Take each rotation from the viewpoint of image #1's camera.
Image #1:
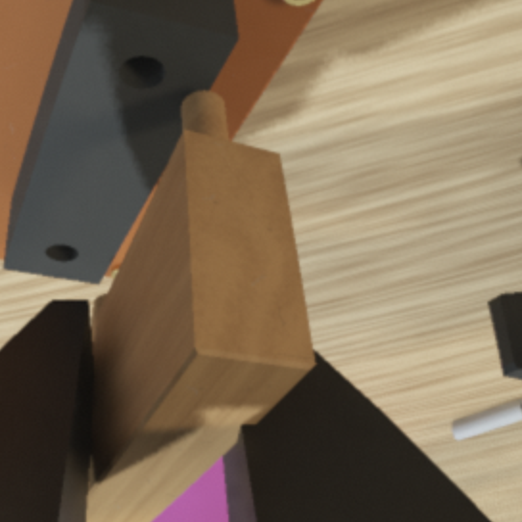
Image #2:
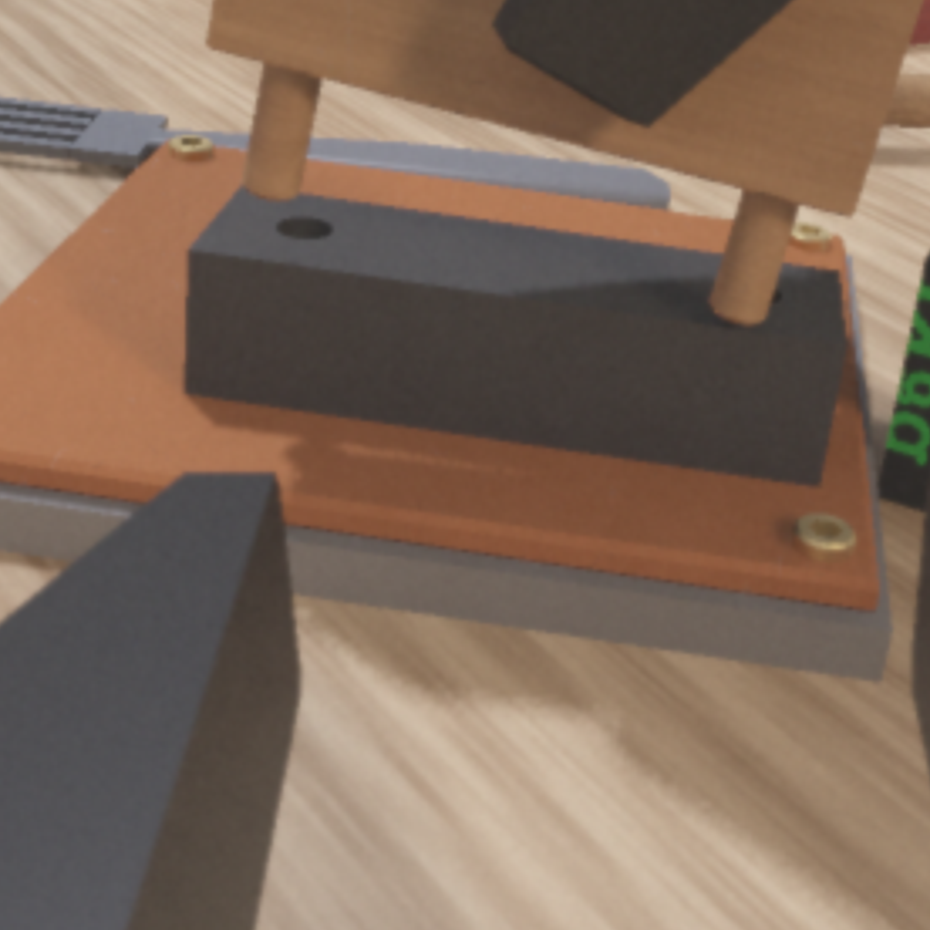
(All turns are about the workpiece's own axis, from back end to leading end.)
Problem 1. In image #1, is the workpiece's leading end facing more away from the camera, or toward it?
away

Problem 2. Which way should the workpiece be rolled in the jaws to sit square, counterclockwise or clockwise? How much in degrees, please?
18° counterclockwise
